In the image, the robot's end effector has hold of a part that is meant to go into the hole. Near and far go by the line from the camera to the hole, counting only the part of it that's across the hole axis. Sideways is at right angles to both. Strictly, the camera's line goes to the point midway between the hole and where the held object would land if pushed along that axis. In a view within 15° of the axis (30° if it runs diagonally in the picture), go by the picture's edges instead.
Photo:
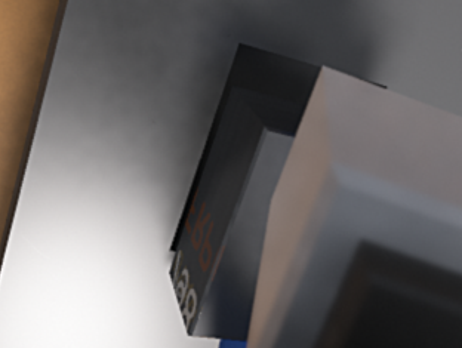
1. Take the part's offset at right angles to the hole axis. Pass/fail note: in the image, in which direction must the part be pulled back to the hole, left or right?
Right
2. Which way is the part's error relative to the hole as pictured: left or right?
Left
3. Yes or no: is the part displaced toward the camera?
No
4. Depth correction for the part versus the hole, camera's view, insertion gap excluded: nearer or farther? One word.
nearer
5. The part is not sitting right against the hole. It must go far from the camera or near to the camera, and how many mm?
Near to the camera, by 3.9 mm.
